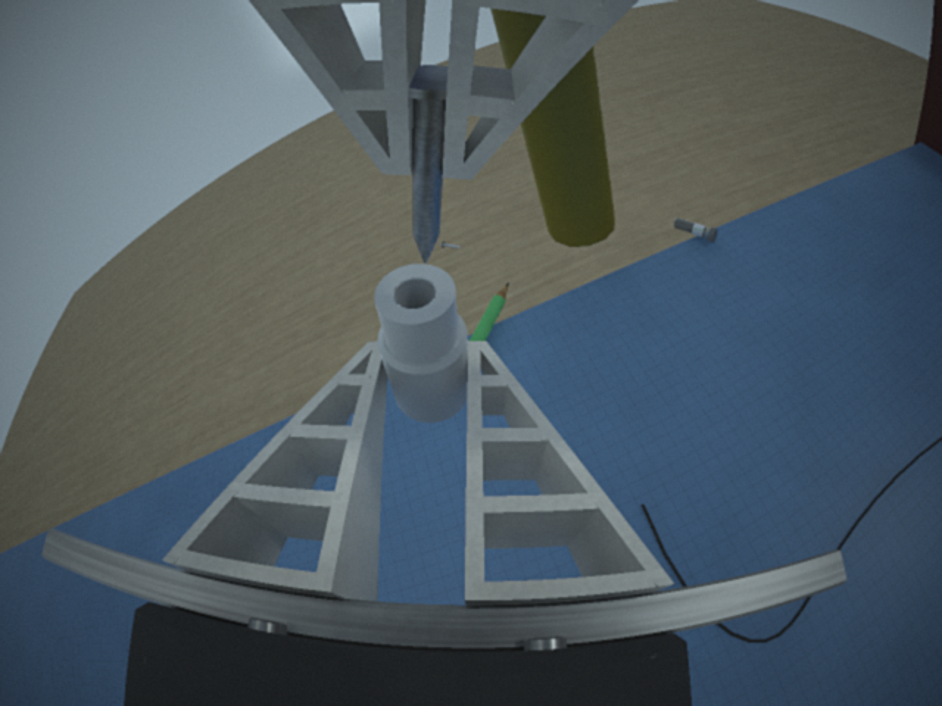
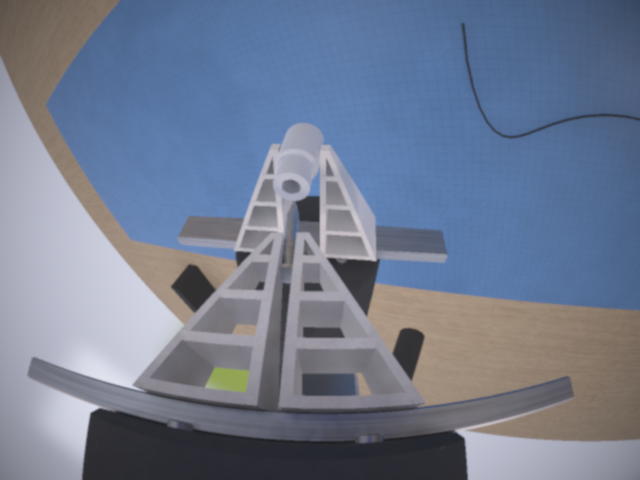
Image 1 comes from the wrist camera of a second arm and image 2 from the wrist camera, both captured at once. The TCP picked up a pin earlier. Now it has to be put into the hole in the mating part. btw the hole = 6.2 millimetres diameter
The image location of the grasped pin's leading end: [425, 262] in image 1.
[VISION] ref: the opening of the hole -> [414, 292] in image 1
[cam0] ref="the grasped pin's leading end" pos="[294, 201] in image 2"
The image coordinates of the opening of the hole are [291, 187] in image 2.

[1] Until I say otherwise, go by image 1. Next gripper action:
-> Tilt the pin's back end 6° left, pivoting on its leading end. Move the pin 2 mm left. Then guide it straight in.

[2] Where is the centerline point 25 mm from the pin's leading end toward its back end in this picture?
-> [431, 90]

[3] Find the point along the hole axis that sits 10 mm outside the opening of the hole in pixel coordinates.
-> [406, 241]

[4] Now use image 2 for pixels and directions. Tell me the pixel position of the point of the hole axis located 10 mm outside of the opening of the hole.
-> [285, 209]

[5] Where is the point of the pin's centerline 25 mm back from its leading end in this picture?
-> [288, 270]

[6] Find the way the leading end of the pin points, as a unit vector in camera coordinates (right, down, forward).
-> [0.01, -0.79, 0.62]

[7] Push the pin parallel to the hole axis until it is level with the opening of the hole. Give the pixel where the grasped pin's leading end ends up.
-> [297, 188]

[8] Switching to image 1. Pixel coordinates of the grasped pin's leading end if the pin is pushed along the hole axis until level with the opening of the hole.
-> [429, 292]
